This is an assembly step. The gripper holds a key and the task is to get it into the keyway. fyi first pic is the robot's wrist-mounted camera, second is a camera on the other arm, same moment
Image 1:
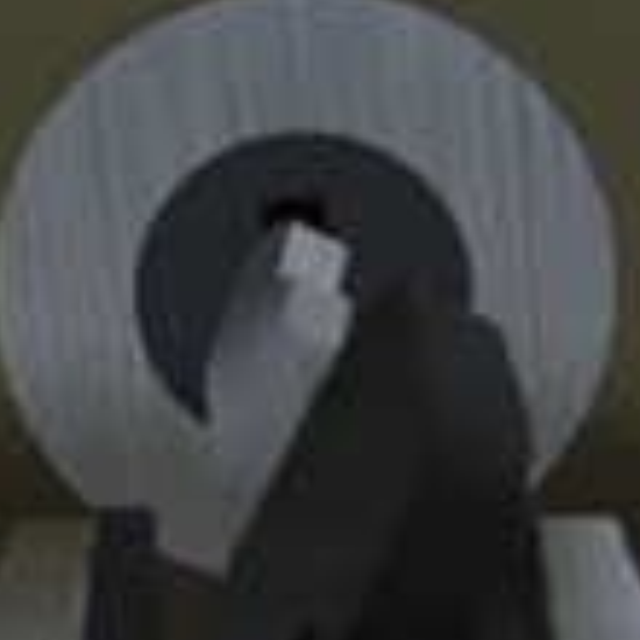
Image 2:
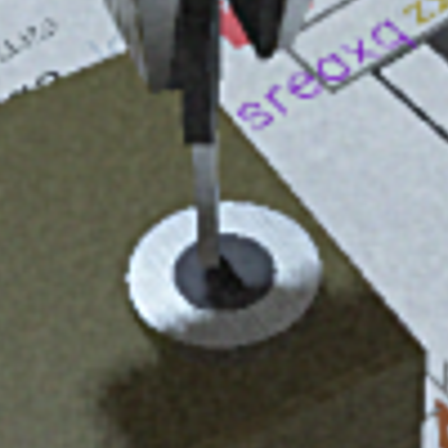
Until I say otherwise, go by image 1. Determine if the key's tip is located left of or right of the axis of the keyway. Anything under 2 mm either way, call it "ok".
ok
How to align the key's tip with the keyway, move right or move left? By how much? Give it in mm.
Right, 1.3 mm
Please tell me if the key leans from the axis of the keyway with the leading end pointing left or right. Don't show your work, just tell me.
Left
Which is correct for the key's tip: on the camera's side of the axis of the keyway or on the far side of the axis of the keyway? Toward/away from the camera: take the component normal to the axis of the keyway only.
Camera's side
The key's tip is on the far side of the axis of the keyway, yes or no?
No
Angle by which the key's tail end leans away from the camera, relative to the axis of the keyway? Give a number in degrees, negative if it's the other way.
-0.3
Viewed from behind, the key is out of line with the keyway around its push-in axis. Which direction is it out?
Clockwise
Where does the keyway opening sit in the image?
[303, 296]
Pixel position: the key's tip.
[273, 273]
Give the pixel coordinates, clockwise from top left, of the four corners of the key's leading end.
[259, 234], [312, 258], [286, 311], [233, 287]
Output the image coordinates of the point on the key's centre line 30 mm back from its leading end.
[311, 538]
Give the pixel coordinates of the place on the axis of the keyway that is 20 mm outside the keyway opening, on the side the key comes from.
[309, 465]
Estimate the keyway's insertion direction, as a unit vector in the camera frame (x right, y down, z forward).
[-0.01, -0.40, 0.92]
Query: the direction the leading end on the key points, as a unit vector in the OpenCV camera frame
[-0.05, -0.39, 0.92]
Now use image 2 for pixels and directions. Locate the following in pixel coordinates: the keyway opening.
[224, 272]
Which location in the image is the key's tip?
[210, 259]
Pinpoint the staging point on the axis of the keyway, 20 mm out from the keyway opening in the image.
[215, 168]
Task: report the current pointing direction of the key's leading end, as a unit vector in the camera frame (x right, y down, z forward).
[0.05, 0.69, 0.73]
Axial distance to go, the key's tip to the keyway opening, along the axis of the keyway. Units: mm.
1.6 mm
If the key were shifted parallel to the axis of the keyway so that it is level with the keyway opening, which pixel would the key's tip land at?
[211, 267]
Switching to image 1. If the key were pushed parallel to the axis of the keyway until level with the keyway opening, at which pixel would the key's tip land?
[272, 261]
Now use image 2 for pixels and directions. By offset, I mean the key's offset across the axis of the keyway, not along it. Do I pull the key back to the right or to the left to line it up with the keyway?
right
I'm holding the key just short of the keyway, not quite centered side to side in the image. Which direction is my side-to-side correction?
Rightward.
